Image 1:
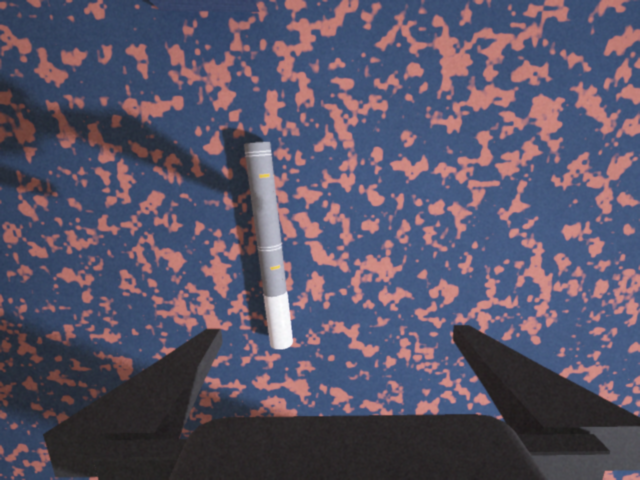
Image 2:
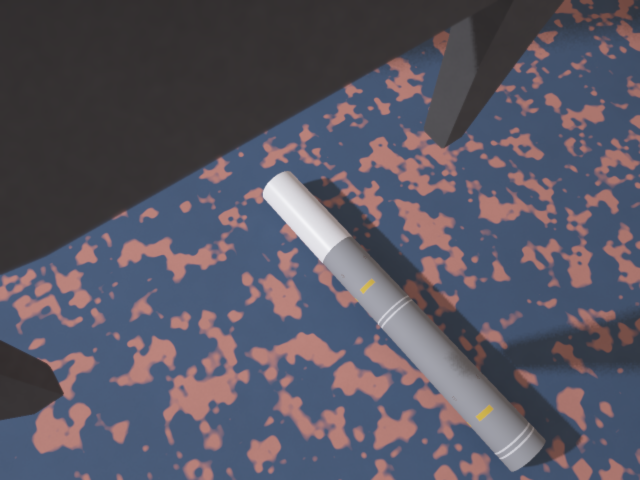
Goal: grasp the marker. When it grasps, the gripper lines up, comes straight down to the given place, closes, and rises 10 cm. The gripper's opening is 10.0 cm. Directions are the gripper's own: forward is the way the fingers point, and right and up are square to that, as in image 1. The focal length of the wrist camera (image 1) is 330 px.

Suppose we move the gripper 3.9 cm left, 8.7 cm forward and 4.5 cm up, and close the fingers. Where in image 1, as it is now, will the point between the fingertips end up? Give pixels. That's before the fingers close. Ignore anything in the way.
(269, 201)

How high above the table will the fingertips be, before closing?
0.6 cm

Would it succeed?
Yes
